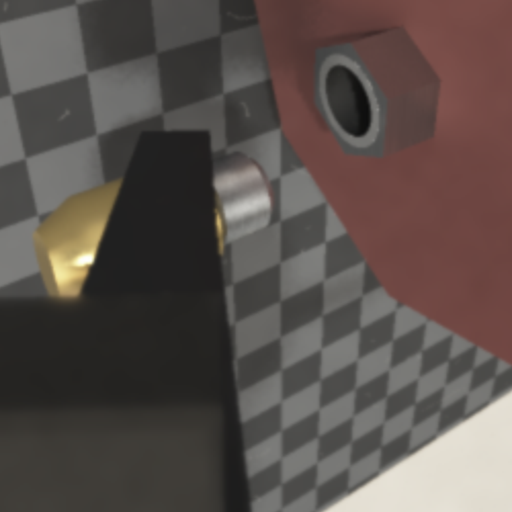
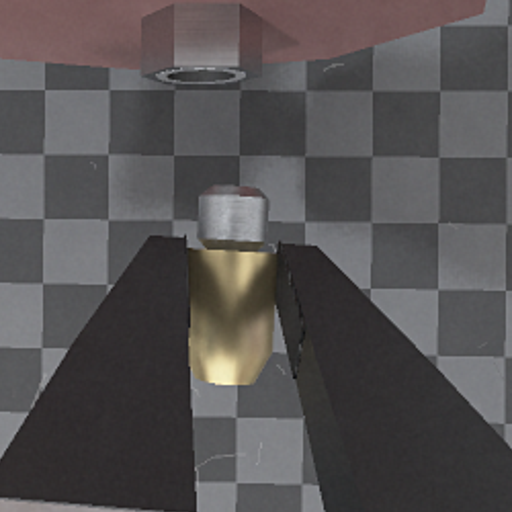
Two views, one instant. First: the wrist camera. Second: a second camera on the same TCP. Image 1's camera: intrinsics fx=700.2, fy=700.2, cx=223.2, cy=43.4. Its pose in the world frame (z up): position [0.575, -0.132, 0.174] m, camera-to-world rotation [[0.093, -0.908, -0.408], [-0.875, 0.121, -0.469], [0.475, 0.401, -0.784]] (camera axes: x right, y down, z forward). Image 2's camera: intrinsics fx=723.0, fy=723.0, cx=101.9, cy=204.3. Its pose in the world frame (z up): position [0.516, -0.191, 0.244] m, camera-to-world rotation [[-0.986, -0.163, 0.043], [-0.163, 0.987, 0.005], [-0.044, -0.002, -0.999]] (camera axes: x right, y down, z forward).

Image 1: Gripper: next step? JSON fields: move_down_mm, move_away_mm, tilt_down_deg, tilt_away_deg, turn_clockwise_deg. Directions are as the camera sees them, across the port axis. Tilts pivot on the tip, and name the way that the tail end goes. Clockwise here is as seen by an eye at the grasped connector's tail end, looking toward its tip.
{"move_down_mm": -9.5, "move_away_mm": -0.1, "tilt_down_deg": 0, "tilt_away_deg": 4, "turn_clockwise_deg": 0}
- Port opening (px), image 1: [347, 101]
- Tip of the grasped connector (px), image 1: [257, 185]
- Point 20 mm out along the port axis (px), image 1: [266, 130]
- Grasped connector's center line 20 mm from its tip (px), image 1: [165, 222]
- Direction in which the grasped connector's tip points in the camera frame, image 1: [0.86, -0.23, 0.46]
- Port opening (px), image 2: [200, 76]
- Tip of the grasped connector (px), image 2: [234, 187]
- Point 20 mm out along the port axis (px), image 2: [199, 162]
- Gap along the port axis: 26.0 mm
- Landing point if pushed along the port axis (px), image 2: [235, 71]
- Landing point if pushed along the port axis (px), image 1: [364, 143]

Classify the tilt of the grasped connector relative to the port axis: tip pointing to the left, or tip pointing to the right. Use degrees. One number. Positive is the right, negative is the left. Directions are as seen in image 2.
2

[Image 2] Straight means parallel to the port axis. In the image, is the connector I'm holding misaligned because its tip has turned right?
Yes
